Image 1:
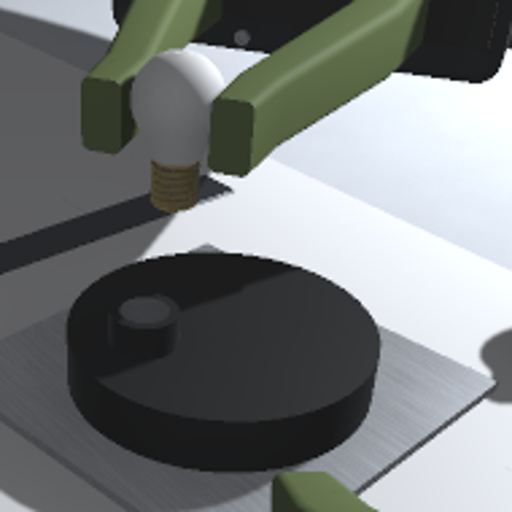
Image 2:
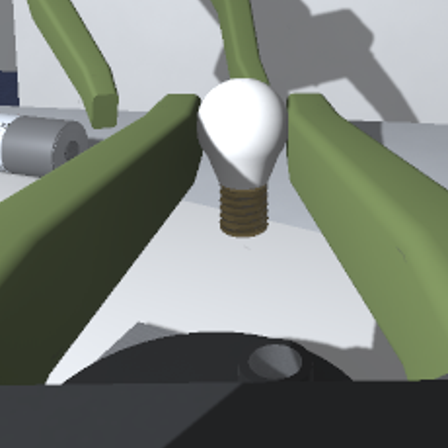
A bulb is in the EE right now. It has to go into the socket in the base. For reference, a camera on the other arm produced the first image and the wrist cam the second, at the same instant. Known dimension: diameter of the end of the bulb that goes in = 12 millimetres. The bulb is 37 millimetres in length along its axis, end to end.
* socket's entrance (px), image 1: (144, 310)
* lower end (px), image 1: (173, 202)
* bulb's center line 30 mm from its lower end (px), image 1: (179, 81)
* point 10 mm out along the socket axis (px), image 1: (145, 277)
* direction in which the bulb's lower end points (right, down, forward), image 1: [-0.02, 0.82, 0.58]
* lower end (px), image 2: (244, 227)
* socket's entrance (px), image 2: (275, 361)
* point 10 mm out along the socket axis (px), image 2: (275, 323)
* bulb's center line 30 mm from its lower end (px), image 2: (242, 106)
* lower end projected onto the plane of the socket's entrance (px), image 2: (245, 355)
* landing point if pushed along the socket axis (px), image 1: (168, 320)
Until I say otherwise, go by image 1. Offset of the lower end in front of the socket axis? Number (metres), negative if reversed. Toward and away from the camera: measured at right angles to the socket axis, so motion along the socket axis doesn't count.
0.0046
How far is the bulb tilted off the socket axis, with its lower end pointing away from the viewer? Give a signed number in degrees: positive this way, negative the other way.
0
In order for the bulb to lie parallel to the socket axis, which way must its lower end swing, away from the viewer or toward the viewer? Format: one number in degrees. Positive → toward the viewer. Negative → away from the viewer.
0
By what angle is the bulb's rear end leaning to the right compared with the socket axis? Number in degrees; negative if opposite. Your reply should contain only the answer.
0
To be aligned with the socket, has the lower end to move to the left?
yes
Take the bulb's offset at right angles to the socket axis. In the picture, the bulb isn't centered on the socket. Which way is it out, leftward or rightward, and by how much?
Rightward, 6.3 mm
